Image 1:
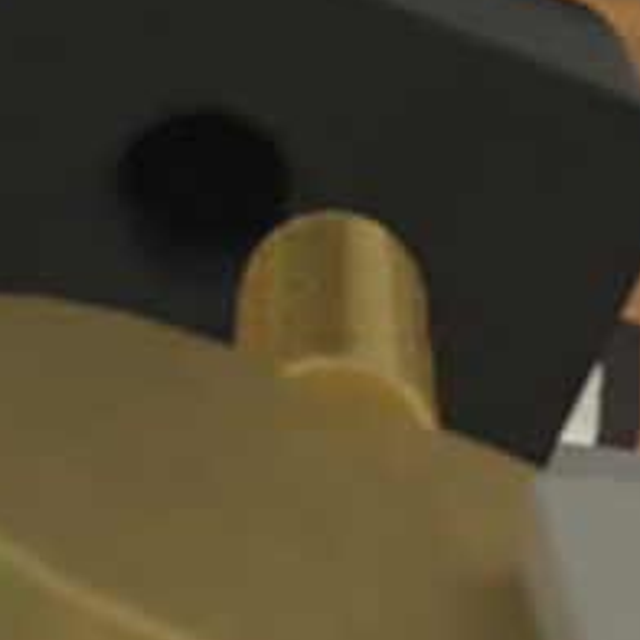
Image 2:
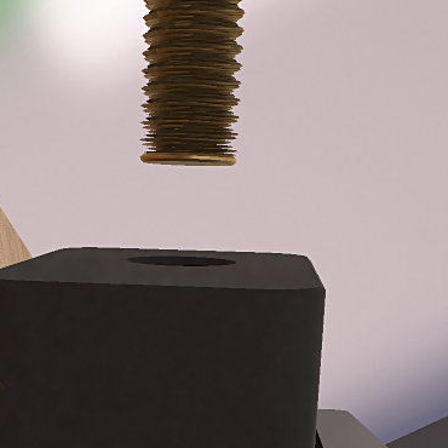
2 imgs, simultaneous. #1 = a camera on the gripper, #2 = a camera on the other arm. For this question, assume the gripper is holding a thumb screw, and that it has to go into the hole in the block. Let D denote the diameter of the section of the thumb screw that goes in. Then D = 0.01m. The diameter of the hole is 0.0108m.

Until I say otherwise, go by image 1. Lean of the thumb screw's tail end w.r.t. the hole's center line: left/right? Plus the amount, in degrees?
Left, 1°
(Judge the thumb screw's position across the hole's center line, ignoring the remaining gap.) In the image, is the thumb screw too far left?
No
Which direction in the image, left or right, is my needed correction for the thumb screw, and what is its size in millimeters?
Left, 7.1 mm
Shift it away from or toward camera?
Toward
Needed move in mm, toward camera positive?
1.7 mm
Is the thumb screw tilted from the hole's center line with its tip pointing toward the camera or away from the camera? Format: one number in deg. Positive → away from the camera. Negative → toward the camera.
1
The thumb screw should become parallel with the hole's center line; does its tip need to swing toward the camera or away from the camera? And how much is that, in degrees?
Toward, 1°
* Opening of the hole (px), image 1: (201, 208)
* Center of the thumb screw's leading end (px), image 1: (330, 297)
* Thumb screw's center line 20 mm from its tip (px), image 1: (332, 439)
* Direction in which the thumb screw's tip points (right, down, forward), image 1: [0.05, -0.44, 0.90]
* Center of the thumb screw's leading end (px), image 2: (188, 163)
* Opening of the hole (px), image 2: (180, 260)
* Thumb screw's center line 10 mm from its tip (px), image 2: (192, 57)
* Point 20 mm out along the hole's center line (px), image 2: (186, 67)
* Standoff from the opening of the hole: 10.2 mm
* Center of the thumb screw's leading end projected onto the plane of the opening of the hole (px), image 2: (185, 267)
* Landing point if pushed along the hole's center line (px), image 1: (325, 235)
